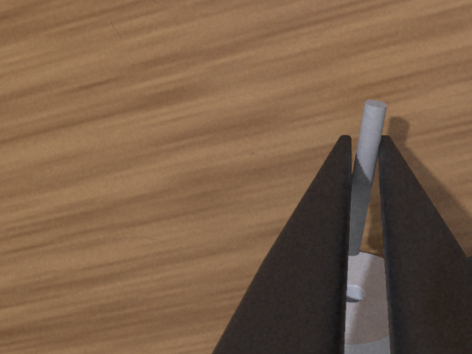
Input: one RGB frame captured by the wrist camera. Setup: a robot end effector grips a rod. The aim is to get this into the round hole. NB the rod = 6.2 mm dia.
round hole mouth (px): (352, 293)
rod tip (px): (349, 249)
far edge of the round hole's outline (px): (351, 285)
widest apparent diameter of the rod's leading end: 21 px
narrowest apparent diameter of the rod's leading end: 12 px
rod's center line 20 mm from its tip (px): (360, 188)
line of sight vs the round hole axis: 52 degrees
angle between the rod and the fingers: 92 degrees
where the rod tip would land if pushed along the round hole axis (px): (350, 294)
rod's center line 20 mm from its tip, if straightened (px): (348, 187)

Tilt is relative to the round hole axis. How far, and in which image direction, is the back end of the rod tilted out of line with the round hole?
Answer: 10° to the right

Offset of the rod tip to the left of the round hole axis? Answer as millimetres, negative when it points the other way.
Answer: 1

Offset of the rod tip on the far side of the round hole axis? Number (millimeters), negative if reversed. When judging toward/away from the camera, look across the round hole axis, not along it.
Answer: -1

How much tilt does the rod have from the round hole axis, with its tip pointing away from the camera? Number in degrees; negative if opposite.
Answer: 0
